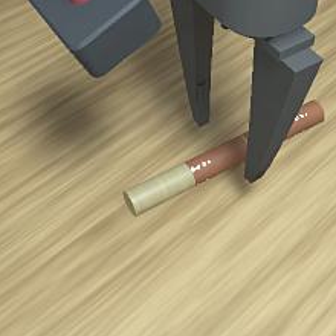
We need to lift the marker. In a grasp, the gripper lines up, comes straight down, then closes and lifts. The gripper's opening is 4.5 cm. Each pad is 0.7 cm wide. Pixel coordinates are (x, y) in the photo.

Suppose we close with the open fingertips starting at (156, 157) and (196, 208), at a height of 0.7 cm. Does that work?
Yes.
